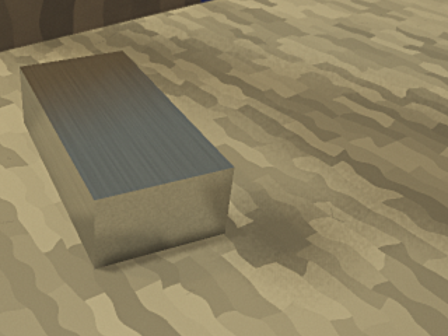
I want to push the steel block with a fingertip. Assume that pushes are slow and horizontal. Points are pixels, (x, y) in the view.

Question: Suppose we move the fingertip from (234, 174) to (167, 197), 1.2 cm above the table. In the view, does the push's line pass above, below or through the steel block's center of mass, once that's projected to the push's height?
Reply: Below it

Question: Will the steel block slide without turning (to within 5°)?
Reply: No
